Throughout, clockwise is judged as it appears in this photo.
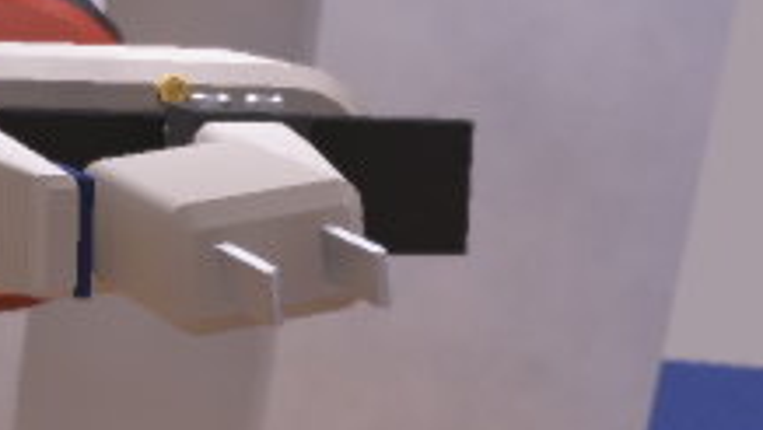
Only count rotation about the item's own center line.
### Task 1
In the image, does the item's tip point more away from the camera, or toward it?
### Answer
Toward

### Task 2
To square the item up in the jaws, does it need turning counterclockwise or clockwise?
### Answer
Clockwise

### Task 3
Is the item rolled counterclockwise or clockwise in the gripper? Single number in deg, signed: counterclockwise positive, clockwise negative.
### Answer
9
